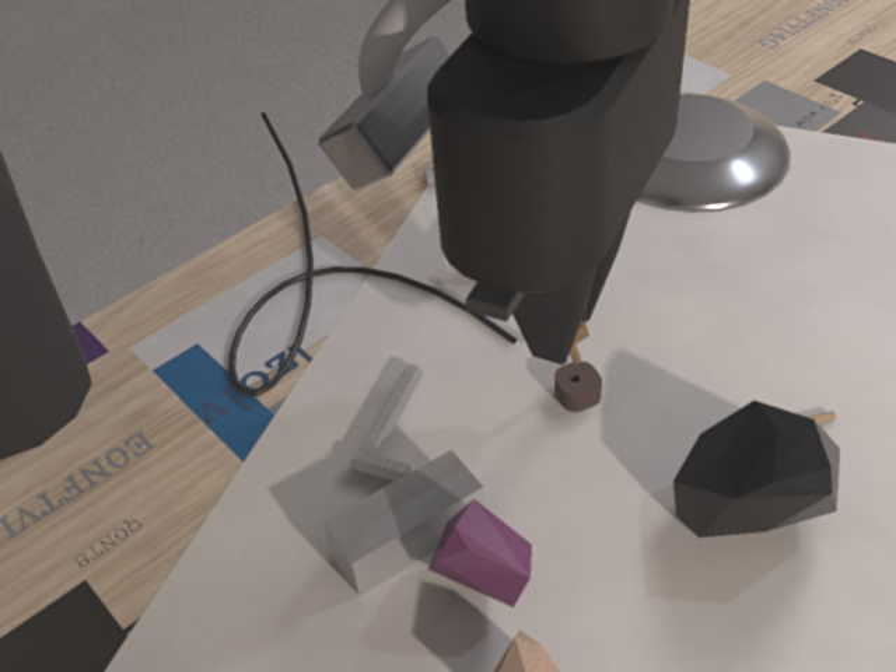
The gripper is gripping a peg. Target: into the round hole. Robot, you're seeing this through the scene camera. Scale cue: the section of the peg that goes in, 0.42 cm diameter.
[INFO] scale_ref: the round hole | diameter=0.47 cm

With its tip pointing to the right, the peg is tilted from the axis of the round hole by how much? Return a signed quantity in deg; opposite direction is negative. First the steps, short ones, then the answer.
Tip at [576, 359]
10 mm back along its center line: [573, 352]
If it were straight, that would be at [577, 343]
The difference has a component of 2.9 px to the left
At about 2.33 px/mm, that's 2.9 / 2.33 = 1.2 mm
Its rear end leans asin(1.2 / 10) = 7° that way, so its tip points to the right
Answer: +7
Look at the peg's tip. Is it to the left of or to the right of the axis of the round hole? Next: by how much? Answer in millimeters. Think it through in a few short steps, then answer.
Tip at [576, 359], round hole at [574, 378]
Gap along the axis ≈ 10.1 mm
Pushed straight in, it lands at [576, 375]
Its miss has a component of 1.4 px to the right
Scale that way ≈ 2.26 px/mm
Offset = 1.4 / 2.26 = 0.6 mm
Answer: Right, 0.6 mm
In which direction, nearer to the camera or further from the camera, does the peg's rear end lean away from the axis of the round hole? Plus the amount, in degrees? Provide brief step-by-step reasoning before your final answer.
Tip at [576, 359]
10 mm back along its center line: [573, 352]
If it were straight, that would be at [577, 343]
The difference has a component of 7.1 px nearer to the camera
At about 1.66 px/mm, that's 7.1 / 1.66 = 4.3 mm
Its rear end leans asin(4.3 / 10) = 25° that way, so its tip points further from the camera
Answer: Nearer, 25°
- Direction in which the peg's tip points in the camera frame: [0.23, 0.33, 0.92]
